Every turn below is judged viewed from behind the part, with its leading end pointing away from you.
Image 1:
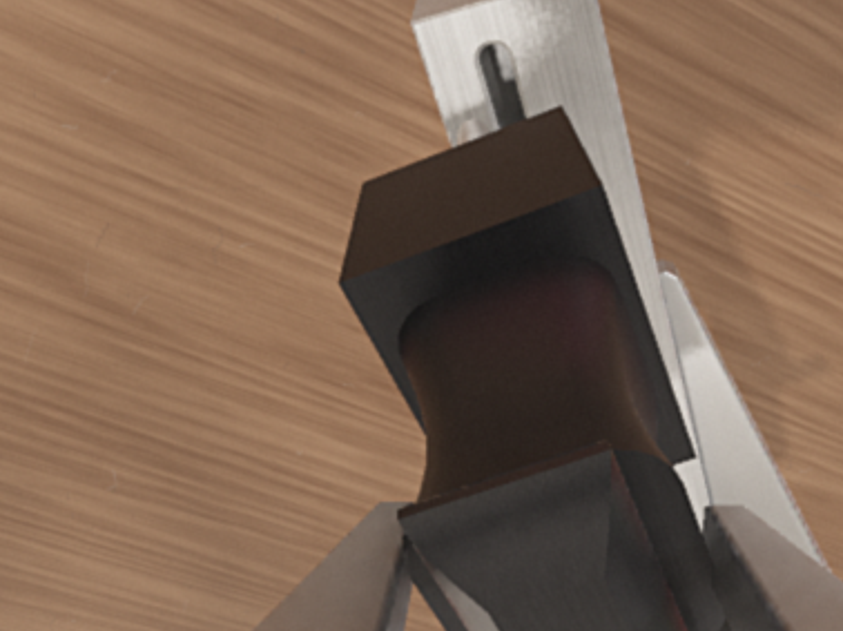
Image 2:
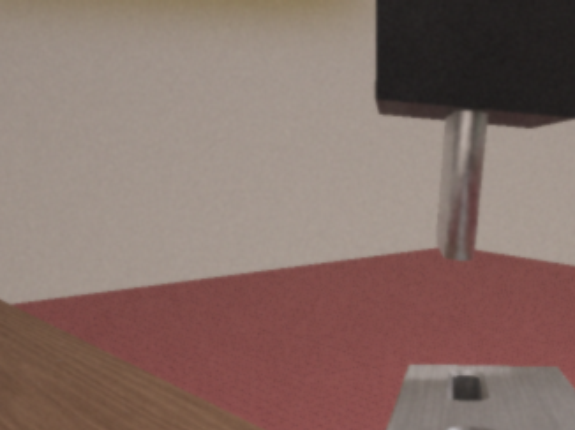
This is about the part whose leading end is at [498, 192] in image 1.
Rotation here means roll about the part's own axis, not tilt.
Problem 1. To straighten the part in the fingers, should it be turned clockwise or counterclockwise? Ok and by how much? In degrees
20.9° clockwise

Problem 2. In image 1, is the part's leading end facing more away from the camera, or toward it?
Away
